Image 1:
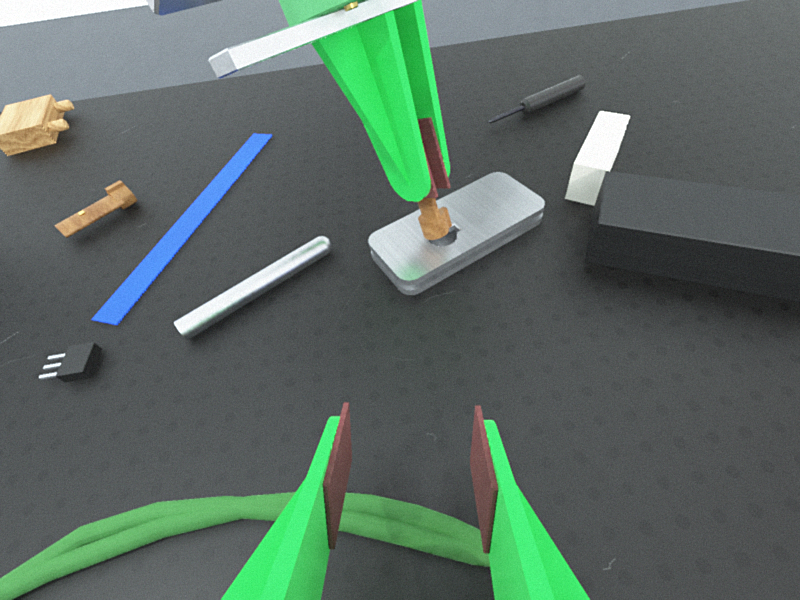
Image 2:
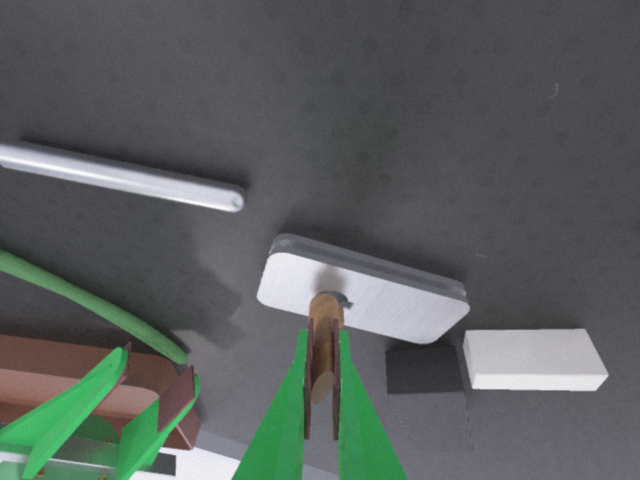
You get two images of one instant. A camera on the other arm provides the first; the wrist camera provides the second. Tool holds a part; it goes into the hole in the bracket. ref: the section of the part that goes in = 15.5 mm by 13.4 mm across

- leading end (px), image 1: [436, 233]
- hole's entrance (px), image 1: [442, 235]
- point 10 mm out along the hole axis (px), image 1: [441, 220]
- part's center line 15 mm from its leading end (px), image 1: [428, 206]
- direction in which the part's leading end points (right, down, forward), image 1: [0.31, 0.78, 0.54]
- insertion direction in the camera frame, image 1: [0.09, 0.62, 0.78]
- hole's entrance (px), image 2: [331, 301]
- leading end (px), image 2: [324, 305]
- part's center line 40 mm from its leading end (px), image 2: [322, 374]
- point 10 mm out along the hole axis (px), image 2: [329, 320]
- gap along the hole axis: 3 mm
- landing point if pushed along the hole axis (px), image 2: [324, 299]
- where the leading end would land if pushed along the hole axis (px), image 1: [436, 237]
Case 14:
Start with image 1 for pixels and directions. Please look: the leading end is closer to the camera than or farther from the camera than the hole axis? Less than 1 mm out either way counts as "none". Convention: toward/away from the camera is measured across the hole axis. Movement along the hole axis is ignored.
closer
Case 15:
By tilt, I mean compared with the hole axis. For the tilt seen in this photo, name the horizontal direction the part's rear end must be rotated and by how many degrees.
Right, 13°
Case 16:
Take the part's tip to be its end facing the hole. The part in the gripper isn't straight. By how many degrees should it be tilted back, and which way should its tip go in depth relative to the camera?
16°, tip away from the camera
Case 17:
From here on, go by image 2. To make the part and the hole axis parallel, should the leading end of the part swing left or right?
right
